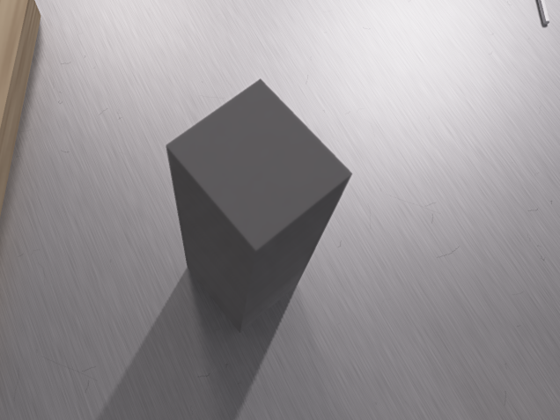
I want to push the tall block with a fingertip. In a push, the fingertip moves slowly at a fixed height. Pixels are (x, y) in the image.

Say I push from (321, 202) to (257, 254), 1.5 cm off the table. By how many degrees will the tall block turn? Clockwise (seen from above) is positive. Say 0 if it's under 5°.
0
